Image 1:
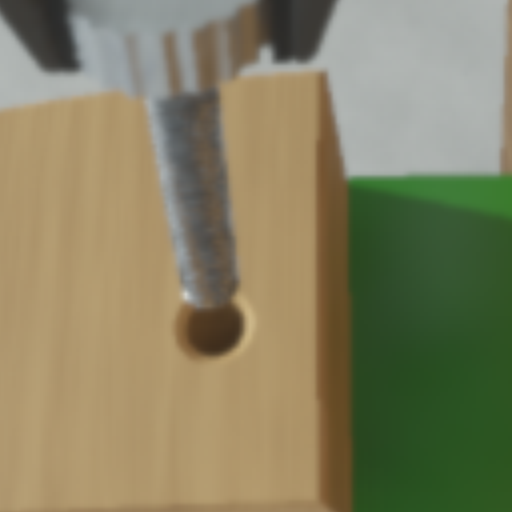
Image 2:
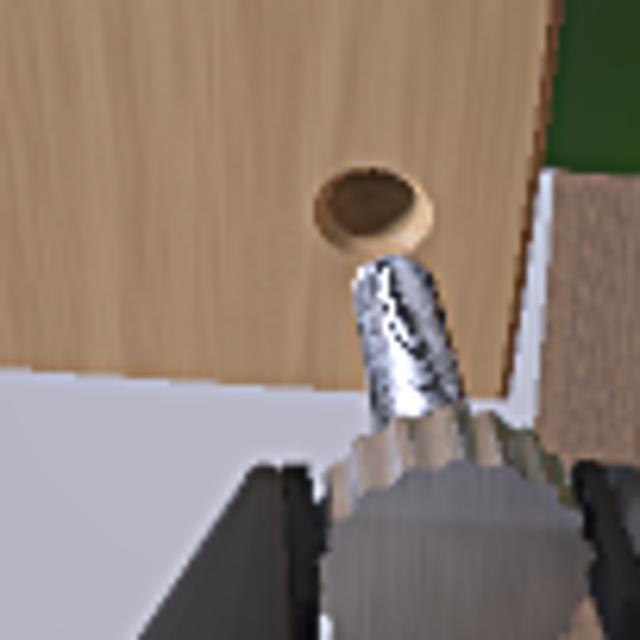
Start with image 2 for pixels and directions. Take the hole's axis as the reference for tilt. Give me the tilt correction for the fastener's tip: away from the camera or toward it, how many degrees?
Toward the camera, 19.0°
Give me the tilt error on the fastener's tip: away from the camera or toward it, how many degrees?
Away from the camera, 19.0°
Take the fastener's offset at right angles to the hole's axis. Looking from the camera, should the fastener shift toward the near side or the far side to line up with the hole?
Far side
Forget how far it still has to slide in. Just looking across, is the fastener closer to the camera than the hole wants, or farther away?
closer
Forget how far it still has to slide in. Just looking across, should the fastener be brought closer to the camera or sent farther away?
farther away
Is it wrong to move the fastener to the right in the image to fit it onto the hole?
Yes
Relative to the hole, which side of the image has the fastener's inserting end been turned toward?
Left
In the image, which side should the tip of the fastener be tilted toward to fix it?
Right
